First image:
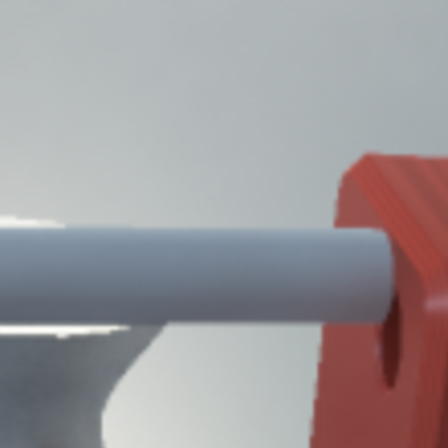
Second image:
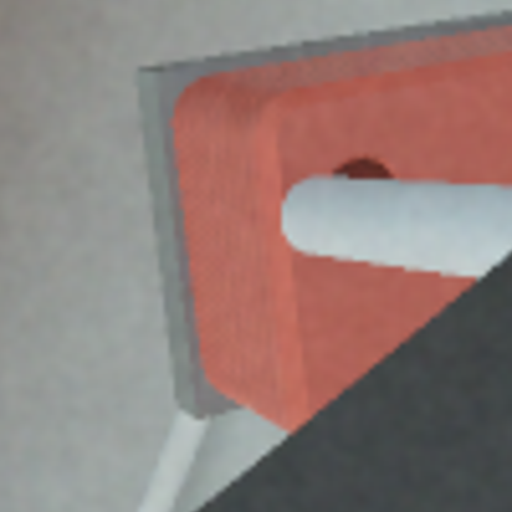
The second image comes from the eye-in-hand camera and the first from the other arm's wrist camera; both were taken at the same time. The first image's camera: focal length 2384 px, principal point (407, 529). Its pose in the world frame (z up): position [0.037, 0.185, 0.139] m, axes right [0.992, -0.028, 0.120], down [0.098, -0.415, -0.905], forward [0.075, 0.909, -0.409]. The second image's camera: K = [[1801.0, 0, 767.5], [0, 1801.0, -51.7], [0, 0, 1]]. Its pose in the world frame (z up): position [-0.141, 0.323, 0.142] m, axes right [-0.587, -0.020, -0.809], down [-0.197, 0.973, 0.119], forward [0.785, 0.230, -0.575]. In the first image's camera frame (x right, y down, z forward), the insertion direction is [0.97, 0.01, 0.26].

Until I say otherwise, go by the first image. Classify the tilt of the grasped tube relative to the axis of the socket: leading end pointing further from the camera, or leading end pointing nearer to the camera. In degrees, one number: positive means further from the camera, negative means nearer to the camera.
4.0
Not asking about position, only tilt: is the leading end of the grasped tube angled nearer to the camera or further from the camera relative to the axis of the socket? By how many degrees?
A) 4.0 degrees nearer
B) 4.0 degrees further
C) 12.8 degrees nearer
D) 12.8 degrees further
B
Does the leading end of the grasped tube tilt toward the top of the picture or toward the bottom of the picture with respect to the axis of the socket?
Up
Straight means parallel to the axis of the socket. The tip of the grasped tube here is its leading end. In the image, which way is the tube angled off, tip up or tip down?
Tip up
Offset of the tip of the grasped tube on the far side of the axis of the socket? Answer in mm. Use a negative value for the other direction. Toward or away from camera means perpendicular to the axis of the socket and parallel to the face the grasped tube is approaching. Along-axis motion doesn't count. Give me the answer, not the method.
-2
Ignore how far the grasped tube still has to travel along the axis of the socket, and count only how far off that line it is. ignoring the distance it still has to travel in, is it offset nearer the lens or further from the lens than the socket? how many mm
nearer the lens, 2 mm
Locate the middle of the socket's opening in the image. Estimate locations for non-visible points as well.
(387, 339)
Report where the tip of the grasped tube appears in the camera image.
(378, 276)
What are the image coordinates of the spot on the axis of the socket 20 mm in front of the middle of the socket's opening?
(183, 332)
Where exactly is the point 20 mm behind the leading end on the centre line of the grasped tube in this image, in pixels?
(174, 276)
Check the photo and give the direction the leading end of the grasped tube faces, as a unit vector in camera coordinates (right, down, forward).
[0.95, -0.03, 0.32]
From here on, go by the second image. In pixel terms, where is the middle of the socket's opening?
(363, 200)
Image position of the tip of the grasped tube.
(318, 215)
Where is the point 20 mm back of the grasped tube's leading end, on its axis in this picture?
(387, 221)
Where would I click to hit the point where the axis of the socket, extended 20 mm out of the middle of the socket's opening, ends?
(434, 220)
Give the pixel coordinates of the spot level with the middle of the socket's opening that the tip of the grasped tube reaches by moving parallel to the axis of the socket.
(313, 213)
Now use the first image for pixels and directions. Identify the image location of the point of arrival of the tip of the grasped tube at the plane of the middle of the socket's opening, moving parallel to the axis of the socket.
(394, 277)
